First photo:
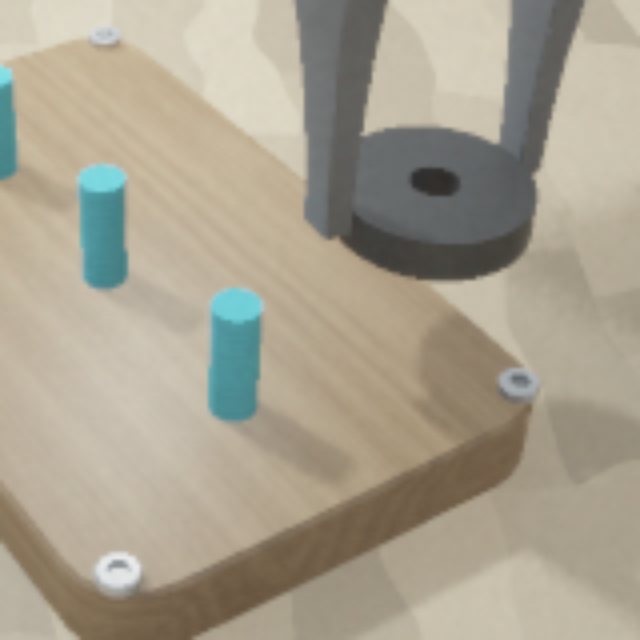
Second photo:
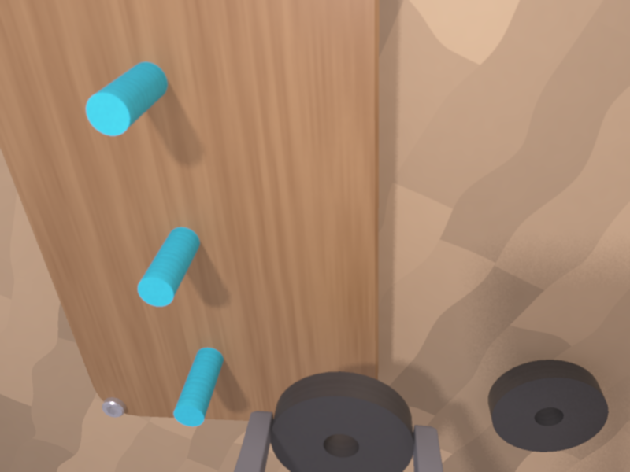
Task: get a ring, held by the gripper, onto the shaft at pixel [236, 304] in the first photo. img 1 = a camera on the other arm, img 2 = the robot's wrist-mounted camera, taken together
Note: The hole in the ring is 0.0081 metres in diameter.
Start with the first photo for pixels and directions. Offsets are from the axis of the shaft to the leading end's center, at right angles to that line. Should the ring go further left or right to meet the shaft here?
left
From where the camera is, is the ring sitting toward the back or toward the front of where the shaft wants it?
back
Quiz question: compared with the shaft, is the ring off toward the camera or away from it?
Away from it
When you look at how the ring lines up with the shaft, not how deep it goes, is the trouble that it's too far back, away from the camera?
Yes
